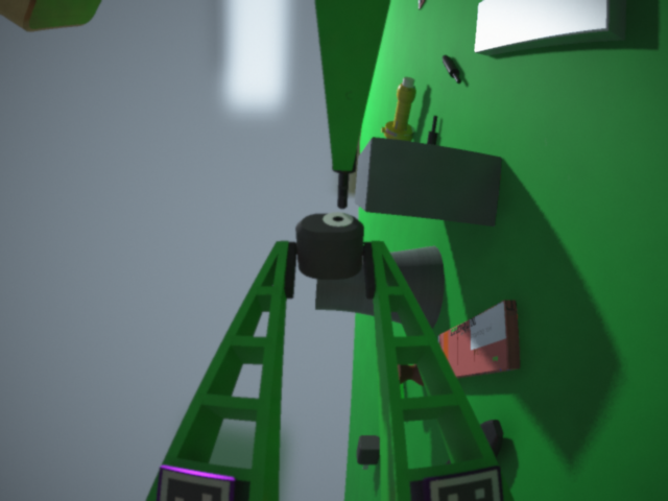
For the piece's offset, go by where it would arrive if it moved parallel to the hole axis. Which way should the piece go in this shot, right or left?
It should go left.

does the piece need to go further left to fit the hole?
yes

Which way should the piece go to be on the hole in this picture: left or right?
left

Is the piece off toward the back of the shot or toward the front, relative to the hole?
Toward the back
